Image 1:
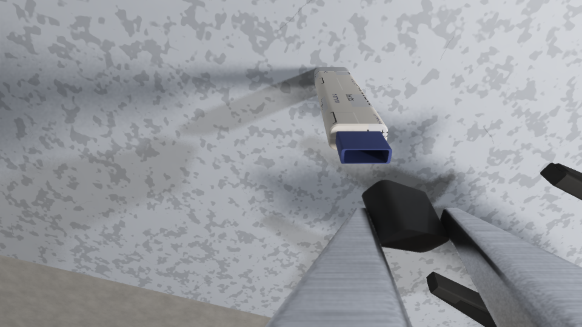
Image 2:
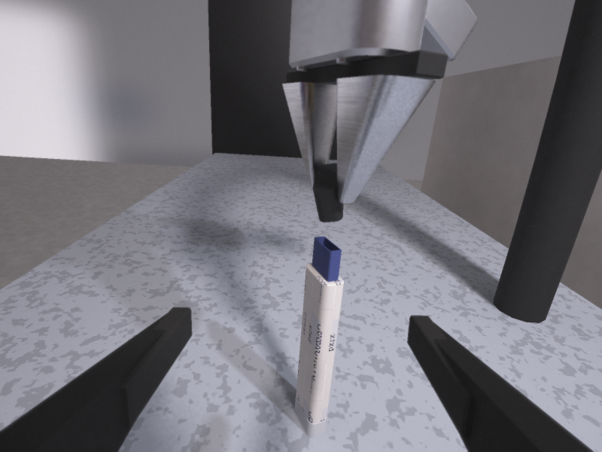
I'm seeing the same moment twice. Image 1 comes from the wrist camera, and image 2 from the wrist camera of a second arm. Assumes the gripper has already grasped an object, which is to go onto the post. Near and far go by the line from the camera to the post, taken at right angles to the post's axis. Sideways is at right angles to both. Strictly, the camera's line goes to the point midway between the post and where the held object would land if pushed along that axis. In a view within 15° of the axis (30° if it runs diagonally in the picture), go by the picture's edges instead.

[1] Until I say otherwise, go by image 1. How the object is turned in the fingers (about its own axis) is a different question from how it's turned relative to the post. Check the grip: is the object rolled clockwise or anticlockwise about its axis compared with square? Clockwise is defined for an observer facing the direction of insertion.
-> clockwise
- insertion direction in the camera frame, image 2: [-0.07, 0.94, 0.34]

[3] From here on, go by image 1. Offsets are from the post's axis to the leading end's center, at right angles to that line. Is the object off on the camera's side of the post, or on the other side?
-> the other side
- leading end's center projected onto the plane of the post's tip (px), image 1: [378, 161]
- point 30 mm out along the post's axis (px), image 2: [333, 183]

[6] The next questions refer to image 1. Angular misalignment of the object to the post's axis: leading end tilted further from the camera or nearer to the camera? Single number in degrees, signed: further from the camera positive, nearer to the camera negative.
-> -22
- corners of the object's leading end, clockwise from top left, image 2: [322, 194], [344, 192], [342, 221], [318, 223]

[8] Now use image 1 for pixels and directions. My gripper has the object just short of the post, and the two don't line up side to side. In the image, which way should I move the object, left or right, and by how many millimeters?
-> Left, 3.2 mm

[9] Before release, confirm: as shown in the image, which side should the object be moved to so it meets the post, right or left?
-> Left
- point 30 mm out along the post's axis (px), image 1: [388, 209]
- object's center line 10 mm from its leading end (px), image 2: [328, 188]
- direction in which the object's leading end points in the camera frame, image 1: [-0.16, -0.77, 0.62]
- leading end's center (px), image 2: [332, 207]
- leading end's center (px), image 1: [394, 194]
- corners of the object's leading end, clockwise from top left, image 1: [357, 196], [382, 177], [429, 192], [404, 208]
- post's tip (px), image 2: [327, 243]
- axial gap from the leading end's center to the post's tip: 20.1 mm
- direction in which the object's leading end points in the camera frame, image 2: [0.20, 0.78, 0.59]
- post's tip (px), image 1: [366, 156]
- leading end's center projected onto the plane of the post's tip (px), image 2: [327, 248]
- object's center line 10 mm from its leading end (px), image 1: [407, 223]

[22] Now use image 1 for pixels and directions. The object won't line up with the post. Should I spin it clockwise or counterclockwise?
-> Spin it 32° counterclockwise.

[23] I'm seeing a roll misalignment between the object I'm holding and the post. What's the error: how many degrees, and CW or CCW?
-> 32° CW

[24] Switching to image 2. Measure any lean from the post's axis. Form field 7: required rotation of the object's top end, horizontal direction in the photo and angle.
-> Right, 13°

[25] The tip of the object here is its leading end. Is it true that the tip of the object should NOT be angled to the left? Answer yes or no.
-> no
